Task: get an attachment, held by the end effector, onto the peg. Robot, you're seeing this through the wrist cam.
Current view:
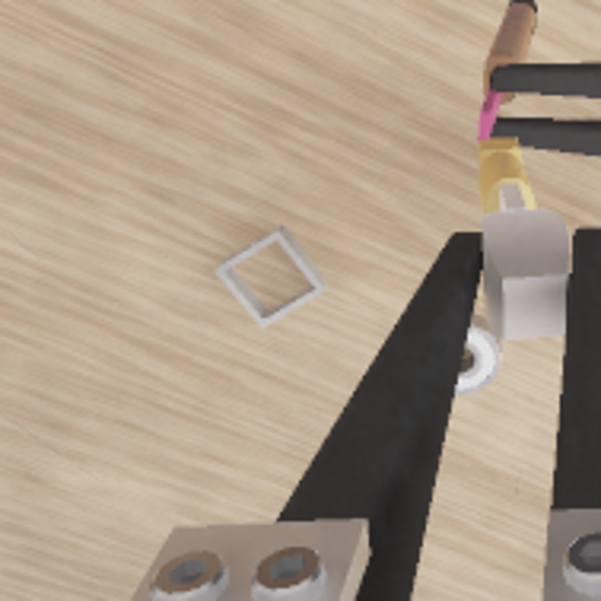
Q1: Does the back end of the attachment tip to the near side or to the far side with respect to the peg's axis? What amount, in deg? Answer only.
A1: near side, 7°
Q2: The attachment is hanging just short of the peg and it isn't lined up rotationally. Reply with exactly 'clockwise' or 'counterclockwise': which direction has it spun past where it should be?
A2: counterclockwise
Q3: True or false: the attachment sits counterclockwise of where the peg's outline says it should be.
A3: True.
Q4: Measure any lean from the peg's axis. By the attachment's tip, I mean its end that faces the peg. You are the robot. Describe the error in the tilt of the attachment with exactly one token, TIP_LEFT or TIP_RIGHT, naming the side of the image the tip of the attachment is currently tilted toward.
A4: TIP_LEFT
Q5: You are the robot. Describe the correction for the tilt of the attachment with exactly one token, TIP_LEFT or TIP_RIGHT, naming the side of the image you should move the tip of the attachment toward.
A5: TIP_RIGHT
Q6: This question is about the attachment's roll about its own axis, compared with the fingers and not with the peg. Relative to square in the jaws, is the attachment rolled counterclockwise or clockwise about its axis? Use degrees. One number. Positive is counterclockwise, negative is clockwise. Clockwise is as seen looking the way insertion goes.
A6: -1
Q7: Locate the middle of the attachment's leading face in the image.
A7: (499, 168)
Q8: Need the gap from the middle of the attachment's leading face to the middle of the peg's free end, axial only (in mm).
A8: 21 mm
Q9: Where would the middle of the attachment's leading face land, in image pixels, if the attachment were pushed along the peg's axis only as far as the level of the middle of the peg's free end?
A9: (507, 138)
